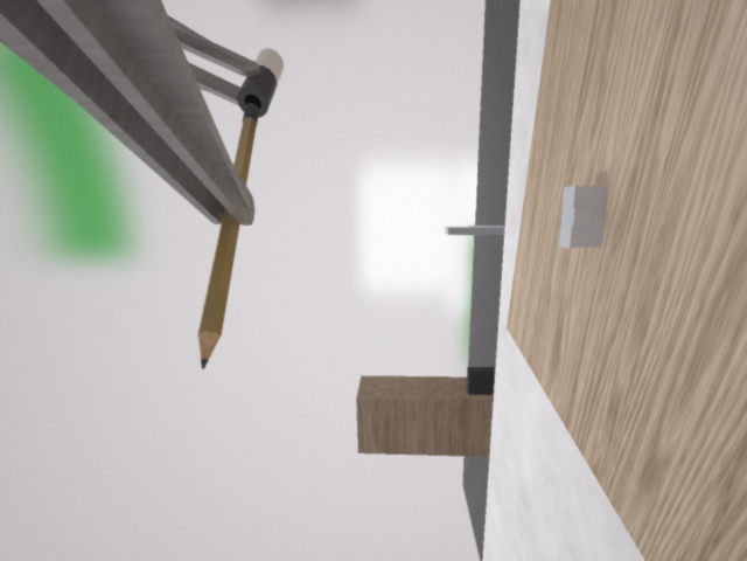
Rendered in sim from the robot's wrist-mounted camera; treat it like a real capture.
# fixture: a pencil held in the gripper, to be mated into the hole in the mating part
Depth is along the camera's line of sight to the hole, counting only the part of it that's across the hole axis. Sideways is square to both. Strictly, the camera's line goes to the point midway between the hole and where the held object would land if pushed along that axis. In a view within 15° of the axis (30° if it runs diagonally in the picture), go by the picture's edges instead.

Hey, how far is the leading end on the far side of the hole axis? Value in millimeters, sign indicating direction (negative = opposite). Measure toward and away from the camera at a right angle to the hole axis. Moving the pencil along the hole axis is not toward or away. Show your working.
Leading end at [252, 109], hole at [252, 102]
Gap along the axis ≈ 18.5 mm
Pushed straight in, it lands at [259, 93]
Its miss has a component of 11.6 px to the near side
Scale that way ≈ 1.56 px/mm
Offset = 11.6 / 1.56 = 7.4 mm
Answer: -7.4
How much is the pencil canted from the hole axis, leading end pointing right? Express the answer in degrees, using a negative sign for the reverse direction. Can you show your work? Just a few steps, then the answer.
Leading end at [252, 109]
50 mm back along its center line: [241, 164]
If it were straight, that would be at [228, 162]
The difference has a component of 12.7 px right
At about 2.46 px/mm, that's 12.7 / 2.46 = 5.2 mm
Its rear end leans asin(5.2 / 50) = 6° that way, so its leading end points left
Answer: -6
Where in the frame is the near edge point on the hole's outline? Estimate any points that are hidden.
[255, 95]
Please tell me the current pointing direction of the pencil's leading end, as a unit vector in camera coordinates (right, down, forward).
[-0.12, -0.81, 0.58]
